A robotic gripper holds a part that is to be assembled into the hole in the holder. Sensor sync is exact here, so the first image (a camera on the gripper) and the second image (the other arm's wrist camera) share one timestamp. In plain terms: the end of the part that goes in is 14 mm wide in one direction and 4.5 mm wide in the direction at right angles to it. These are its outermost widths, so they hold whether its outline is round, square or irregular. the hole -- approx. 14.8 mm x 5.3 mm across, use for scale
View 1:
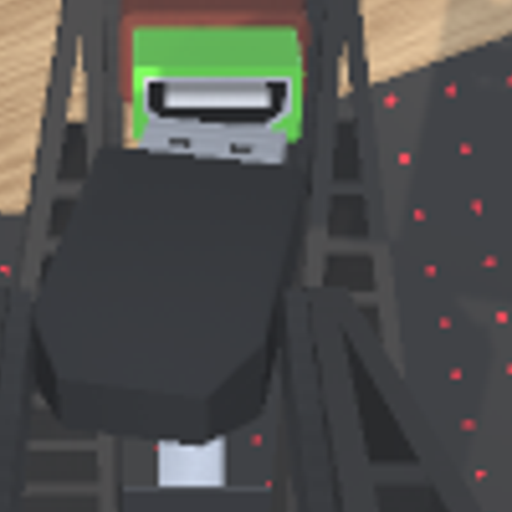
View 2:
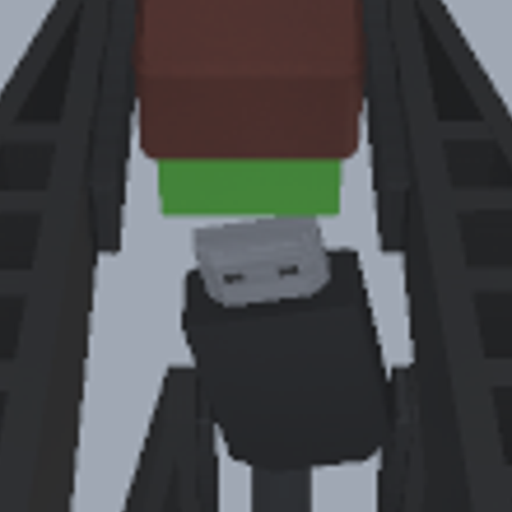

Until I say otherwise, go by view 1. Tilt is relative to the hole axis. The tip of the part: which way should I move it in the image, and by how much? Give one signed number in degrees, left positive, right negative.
12°
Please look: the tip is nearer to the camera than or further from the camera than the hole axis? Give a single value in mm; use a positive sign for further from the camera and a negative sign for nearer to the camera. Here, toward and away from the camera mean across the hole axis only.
-1.7
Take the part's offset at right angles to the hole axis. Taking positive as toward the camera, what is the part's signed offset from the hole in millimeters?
+1.7 mm
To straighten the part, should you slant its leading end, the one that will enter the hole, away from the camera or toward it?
away
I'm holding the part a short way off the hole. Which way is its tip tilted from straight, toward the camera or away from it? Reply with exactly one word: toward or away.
toward
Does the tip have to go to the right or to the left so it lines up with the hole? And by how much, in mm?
0.2 mm right
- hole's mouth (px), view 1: (217,104)
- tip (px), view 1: (217,140)
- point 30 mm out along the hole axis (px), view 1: (227,250)
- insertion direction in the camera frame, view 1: [-0.03, -0.58, 0.81]
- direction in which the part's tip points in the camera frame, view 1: [0.18, -0.66, 0.73]
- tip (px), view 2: (253,233)
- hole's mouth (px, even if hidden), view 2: (249,182)
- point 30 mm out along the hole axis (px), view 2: (250,337)
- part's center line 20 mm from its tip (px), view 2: (288,346)
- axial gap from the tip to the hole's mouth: 11.5 mm
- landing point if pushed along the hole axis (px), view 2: (253,169)
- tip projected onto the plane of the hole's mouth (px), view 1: (214,90)
